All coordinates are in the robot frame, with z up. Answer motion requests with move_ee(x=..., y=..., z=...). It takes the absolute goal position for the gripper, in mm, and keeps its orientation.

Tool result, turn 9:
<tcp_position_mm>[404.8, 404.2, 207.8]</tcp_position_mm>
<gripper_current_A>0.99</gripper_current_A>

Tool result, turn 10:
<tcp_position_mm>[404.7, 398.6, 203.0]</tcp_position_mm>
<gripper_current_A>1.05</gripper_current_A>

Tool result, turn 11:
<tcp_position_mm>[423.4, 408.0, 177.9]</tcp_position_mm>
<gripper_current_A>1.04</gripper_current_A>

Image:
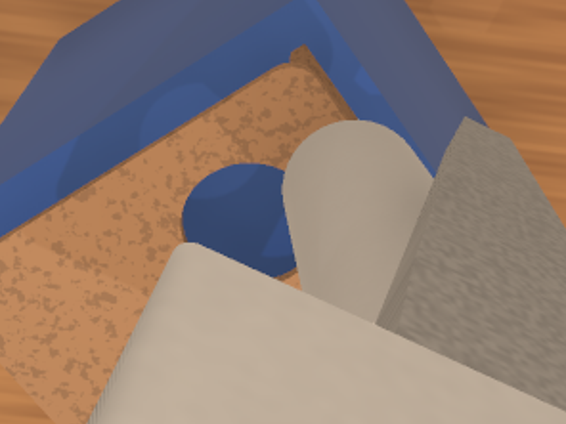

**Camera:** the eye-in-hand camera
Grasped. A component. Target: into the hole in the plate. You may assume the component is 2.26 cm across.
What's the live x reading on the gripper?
423.4
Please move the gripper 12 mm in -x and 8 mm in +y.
move_ee(x=411.4, y=416.0, z=177.9)
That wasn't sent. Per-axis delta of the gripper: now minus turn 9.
[18.6, 3.8, -29.9]
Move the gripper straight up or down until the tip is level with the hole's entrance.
move_ee(x=423.4, y=408.0, z=170.4)
